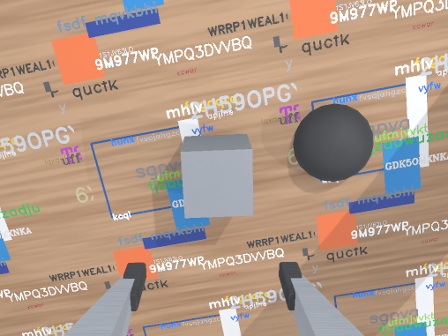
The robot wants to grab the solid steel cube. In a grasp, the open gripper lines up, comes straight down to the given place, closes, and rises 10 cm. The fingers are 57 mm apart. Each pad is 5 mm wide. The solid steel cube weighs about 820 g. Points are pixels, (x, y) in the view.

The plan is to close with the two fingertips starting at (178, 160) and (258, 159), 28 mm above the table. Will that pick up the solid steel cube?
Yes.
